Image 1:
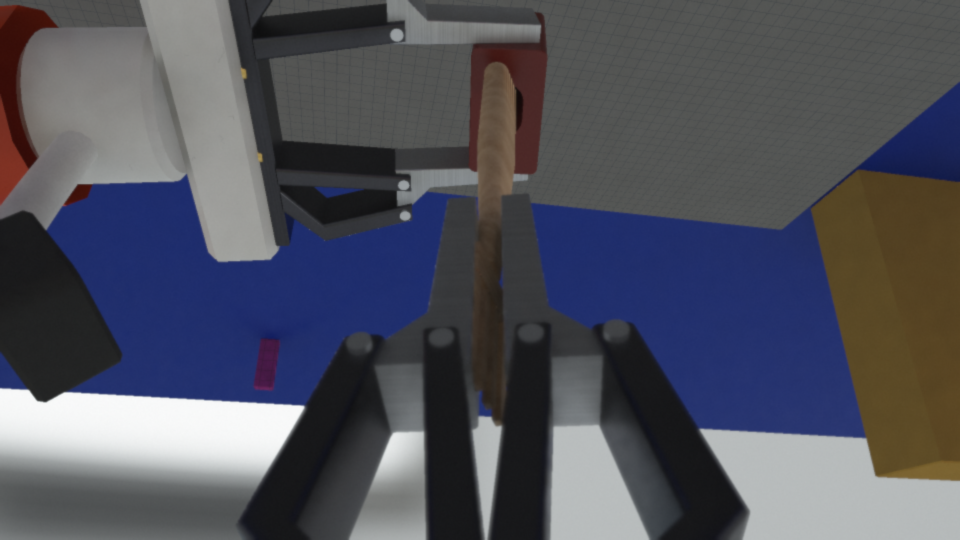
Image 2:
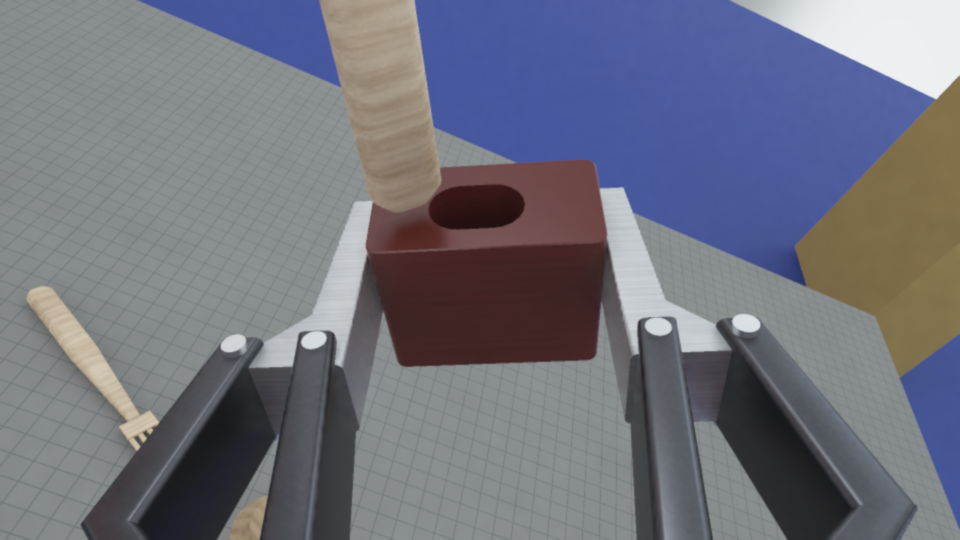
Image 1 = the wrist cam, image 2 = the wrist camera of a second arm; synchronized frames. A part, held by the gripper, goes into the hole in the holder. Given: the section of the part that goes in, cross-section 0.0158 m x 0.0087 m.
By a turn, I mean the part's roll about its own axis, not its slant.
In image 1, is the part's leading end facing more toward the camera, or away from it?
away
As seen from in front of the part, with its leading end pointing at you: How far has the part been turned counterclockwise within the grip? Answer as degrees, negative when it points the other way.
-17
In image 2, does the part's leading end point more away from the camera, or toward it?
away
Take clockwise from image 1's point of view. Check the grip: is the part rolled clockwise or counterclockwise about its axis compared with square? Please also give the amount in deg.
counterclockwise, 17°
